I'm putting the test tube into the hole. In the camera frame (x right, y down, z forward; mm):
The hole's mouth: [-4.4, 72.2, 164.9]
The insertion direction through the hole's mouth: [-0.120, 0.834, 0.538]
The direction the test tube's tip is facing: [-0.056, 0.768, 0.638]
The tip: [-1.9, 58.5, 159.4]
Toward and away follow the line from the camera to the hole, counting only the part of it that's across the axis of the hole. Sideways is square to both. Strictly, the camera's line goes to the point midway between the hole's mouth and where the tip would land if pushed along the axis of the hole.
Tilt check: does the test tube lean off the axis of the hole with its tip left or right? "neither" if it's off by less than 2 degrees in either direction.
right
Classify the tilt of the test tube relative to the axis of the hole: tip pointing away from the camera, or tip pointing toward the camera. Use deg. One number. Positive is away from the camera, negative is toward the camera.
7
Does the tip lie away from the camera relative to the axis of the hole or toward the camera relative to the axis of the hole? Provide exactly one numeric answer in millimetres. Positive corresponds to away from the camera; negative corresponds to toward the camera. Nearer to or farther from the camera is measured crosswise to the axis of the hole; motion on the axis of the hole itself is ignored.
2.9
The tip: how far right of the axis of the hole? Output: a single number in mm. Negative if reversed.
0.4
